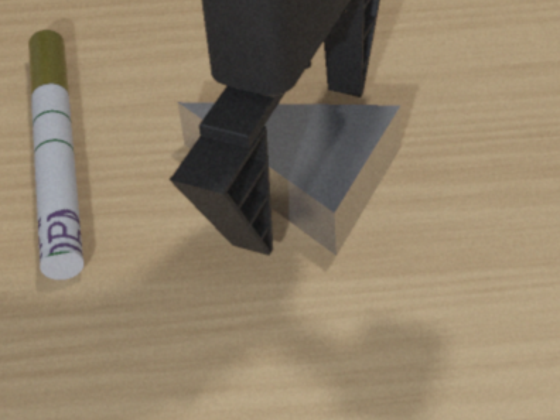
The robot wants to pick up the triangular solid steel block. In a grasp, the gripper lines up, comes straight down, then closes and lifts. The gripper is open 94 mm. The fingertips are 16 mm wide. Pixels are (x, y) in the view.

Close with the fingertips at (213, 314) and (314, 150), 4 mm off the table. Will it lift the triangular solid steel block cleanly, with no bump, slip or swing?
No.
